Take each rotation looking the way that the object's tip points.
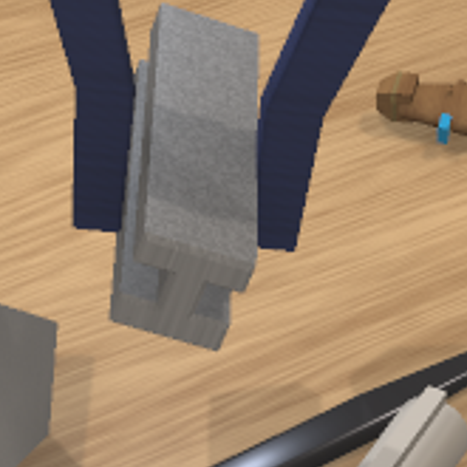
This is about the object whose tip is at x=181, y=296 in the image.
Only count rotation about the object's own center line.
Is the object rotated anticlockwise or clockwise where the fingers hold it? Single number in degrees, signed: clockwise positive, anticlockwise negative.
-12.0
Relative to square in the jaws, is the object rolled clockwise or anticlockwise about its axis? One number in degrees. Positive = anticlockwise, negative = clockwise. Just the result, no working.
+12.0
